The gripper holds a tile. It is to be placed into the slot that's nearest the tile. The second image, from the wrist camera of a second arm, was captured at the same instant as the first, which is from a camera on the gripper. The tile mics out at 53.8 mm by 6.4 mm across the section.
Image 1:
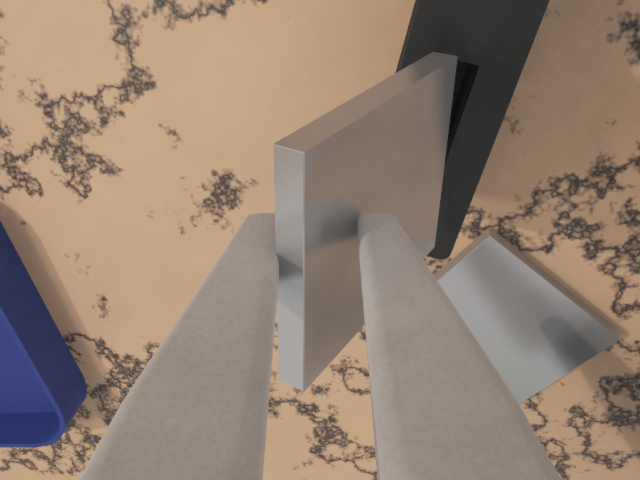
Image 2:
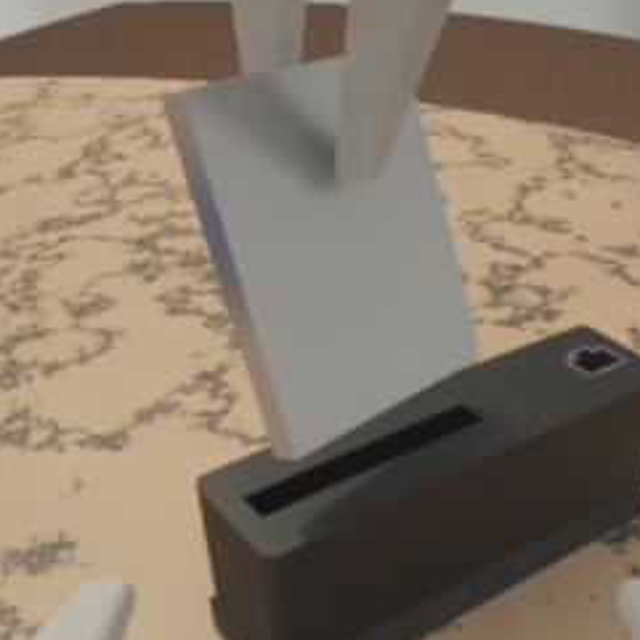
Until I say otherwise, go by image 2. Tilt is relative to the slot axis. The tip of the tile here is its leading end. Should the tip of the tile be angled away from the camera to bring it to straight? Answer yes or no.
yes

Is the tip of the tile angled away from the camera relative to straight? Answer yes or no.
no

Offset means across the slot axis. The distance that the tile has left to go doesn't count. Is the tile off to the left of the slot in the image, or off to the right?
It's off to the right.

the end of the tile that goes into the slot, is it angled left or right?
right

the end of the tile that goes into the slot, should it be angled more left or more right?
left

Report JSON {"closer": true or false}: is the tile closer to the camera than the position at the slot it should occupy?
{"closer": false}

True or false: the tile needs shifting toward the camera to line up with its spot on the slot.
True

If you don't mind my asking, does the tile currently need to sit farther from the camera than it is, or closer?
closer
